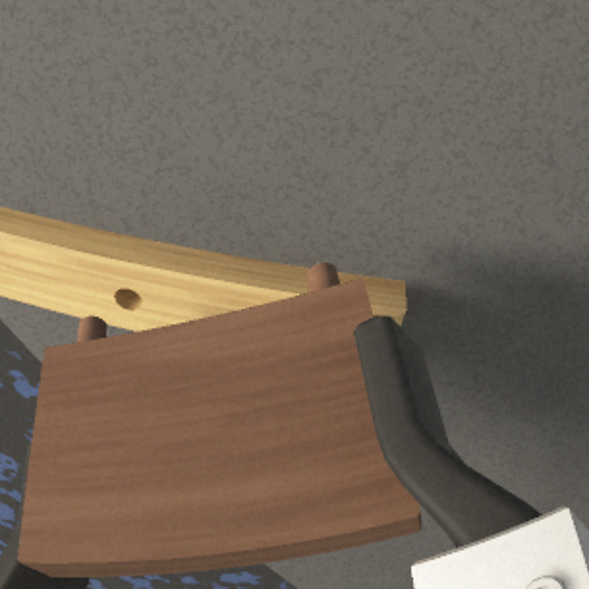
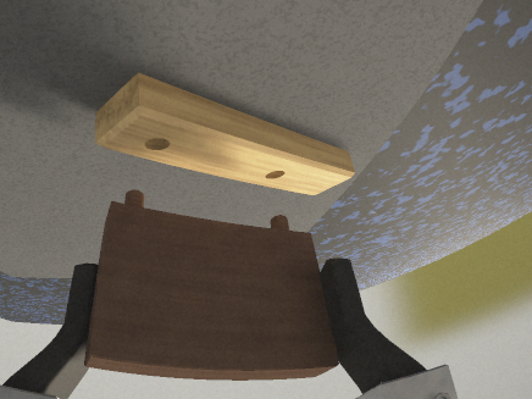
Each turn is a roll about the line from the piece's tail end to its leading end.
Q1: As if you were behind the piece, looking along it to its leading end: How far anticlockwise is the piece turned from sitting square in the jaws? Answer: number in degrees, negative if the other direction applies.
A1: -17

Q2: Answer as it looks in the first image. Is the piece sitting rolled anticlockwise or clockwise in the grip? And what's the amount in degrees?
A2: Clockwise, 17°
